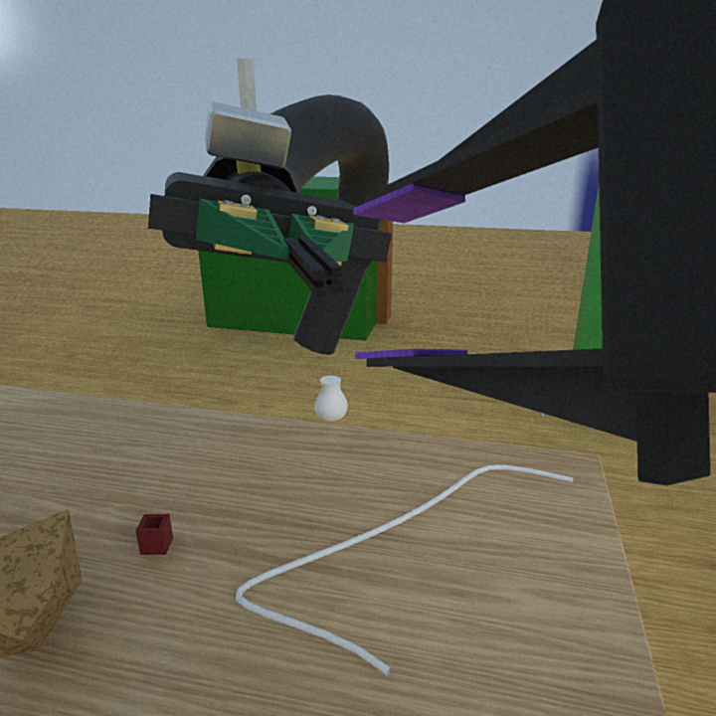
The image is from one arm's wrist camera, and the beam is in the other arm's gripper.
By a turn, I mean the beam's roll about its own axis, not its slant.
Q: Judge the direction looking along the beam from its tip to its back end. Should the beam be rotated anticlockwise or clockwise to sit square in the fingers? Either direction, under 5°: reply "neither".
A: Clockwise
